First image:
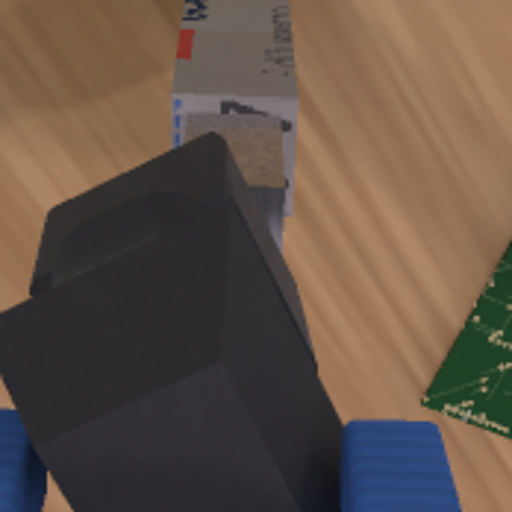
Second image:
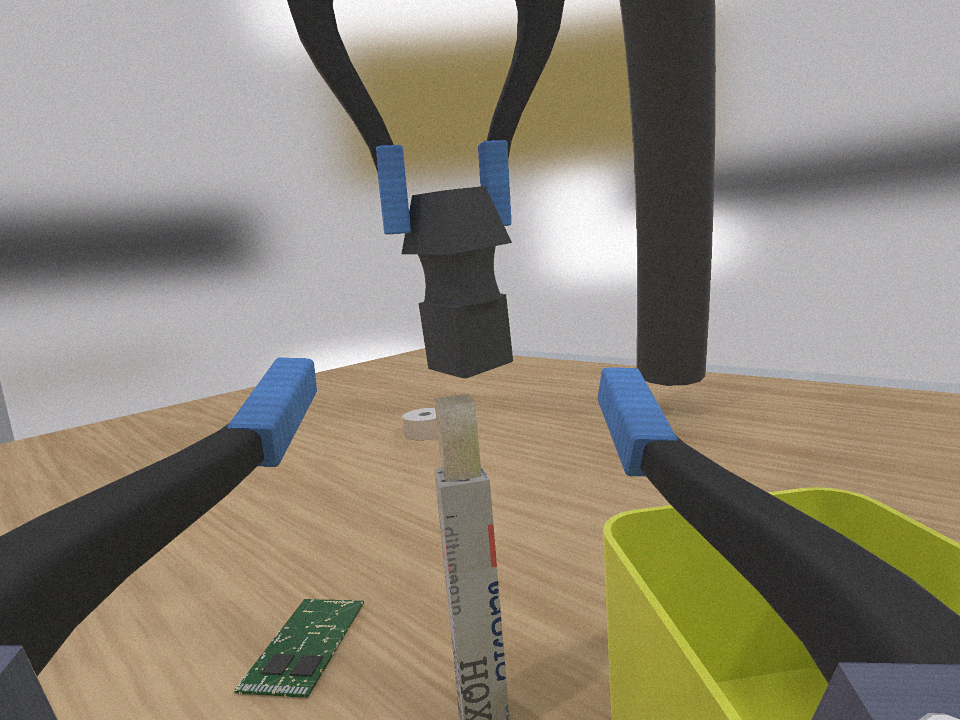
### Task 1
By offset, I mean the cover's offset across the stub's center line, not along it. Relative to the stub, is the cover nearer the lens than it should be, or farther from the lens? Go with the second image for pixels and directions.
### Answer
Nearer
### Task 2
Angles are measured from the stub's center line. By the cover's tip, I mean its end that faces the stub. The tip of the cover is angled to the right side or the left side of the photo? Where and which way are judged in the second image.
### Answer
It is angled to the right side.
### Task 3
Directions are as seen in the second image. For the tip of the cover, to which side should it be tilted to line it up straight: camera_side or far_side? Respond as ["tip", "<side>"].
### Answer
["tip", "camera_side"]
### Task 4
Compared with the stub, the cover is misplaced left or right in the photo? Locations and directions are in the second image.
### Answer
Right
